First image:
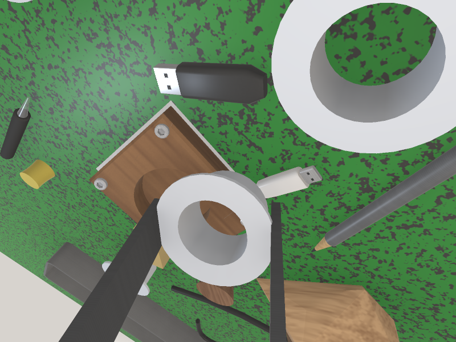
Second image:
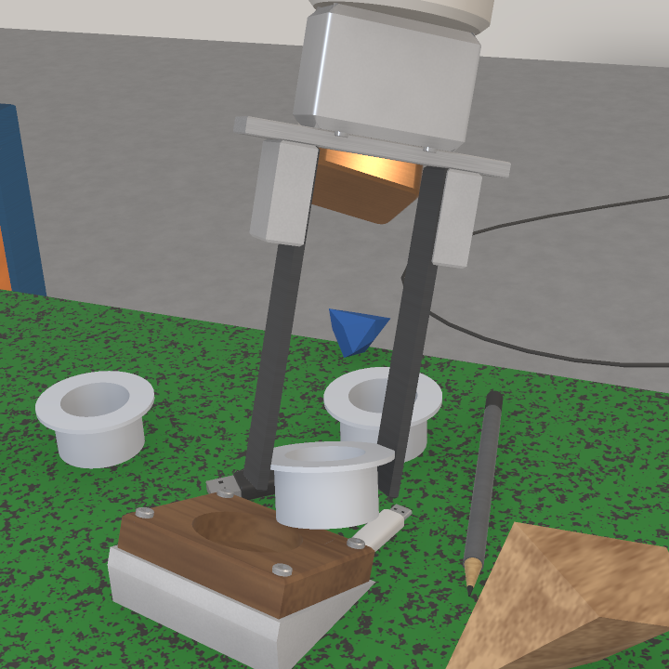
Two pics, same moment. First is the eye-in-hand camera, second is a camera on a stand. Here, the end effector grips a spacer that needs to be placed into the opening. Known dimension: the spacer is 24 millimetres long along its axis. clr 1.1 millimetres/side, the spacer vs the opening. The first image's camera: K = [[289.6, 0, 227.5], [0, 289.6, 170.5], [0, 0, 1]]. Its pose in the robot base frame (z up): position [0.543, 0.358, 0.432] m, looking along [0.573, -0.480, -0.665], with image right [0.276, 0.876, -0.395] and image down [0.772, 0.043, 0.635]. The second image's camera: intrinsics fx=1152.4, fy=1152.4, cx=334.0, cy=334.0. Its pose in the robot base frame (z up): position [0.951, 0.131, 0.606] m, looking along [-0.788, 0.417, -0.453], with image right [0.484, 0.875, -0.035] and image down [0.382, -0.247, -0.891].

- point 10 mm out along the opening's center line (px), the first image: (165, 214)
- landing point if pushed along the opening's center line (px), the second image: (324, 533)
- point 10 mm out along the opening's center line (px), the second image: (252, 505)
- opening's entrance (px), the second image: (247, 531)
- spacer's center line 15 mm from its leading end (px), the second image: (326, 476)
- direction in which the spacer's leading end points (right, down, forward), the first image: [0.30, -0.33, 0.89]
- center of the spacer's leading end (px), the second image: (327, 516)
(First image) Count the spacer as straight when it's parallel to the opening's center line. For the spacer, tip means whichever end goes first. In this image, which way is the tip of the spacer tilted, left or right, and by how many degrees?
Right, 12 degrees
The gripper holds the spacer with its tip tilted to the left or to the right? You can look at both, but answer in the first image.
The tip is tilted to the right.
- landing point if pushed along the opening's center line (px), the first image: (230, 200)
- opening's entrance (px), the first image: (171, 202)
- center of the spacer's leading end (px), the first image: (228, 208)
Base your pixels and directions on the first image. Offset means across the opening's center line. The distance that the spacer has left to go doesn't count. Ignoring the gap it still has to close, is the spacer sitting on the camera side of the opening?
Yes
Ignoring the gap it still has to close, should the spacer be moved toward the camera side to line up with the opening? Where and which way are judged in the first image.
No
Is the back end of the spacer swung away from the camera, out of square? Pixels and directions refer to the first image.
No
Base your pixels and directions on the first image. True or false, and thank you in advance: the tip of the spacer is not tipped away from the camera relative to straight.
False
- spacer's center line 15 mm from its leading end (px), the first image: (218, 223)
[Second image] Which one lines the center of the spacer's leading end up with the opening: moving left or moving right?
left
